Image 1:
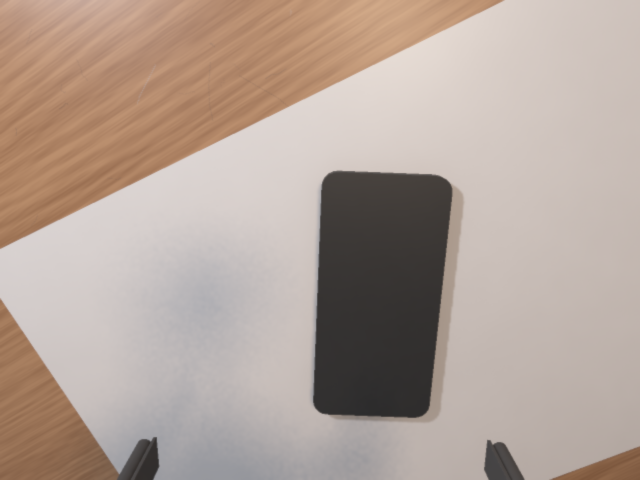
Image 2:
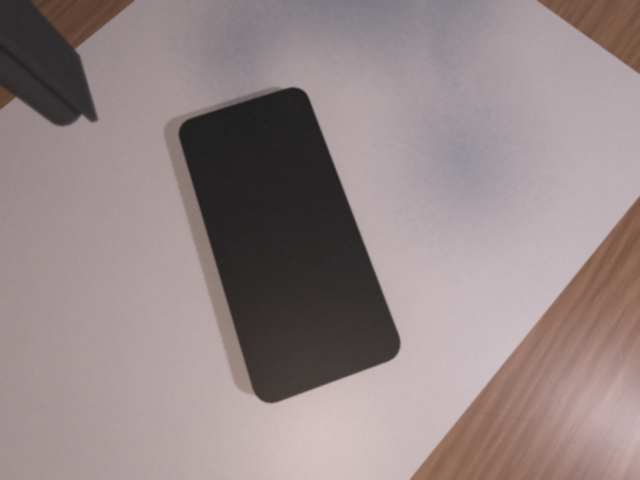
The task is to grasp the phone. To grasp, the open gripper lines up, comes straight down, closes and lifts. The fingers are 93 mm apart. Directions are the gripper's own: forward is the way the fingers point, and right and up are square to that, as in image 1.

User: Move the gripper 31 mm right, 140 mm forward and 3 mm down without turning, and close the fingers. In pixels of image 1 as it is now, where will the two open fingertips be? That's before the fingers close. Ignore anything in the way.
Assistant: (295, 291) and (459, 292)

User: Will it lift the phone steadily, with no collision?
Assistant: Yes

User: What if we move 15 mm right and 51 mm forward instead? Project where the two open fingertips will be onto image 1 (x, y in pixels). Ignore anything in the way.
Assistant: (240, 362) and (481, 364)

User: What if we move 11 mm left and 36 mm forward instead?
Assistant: (160, 383) and (420, 385)
